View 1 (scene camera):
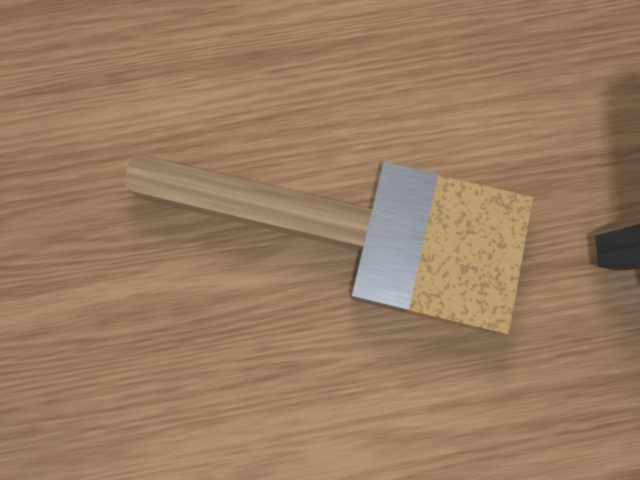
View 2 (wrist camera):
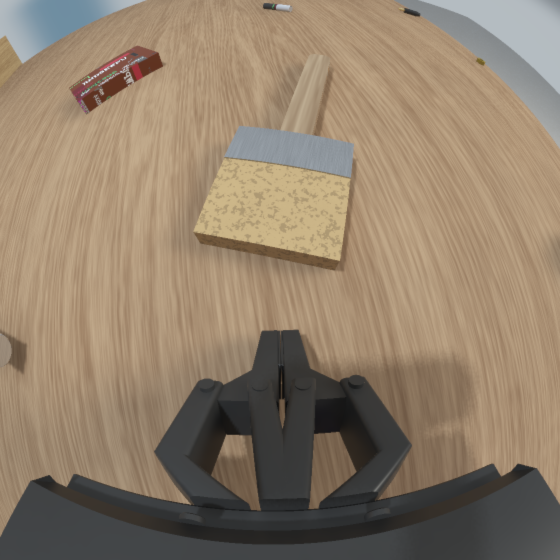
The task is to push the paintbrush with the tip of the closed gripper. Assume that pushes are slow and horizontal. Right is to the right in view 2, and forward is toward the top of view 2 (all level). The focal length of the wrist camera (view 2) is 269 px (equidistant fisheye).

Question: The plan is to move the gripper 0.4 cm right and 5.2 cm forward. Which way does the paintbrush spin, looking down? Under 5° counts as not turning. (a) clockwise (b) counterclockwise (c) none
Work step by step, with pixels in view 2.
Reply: The push goes from [280, 347] to [288, 230].
In view 2, it goes mostly up.
The center of mass is at [294, 144].
The push's line passes through the center of mass.
Pushing up, through the center of mass, slides it with almost no turn.
Answer: c
